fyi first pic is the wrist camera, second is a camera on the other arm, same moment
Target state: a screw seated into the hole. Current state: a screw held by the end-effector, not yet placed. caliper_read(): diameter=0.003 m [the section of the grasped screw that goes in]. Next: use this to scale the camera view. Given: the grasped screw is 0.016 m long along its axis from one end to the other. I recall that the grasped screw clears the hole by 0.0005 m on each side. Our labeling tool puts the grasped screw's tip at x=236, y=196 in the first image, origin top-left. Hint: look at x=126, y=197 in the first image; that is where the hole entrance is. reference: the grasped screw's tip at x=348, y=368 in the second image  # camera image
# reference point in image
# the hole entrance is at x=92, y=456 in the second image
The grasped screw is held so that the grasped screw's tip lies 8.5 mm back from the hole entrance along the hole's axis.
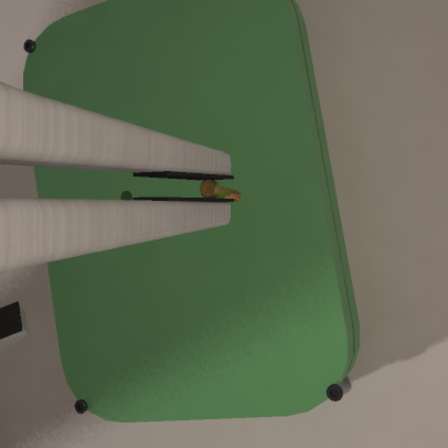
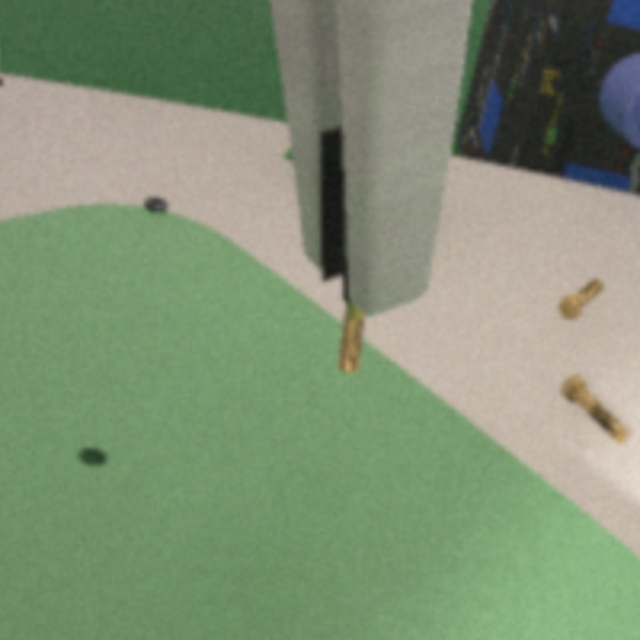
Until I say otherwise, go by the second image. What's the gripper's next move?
Swing the screw's tail end 7° right and 2° closer to the camera, pivoting on its tip. Shift the screw 30 mm left and 23 mm closer to the camera. Then push it straight in.
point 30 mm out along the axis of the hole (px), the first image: x=64, y=195
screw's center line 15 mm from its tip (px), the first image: x=209, y=188
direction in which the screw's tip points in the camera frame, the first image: [0.49, 0.11, 0.86]
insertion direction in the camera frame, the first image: [0.43, 0.01, 0.90]
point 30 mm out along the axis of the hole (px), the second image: x=129, y=254
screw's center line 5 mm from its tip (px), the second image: x=352, y=335
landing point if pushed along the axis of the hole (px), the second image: x=333, y=418
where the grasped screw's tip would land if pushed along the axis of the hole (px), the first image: x=247, y=197
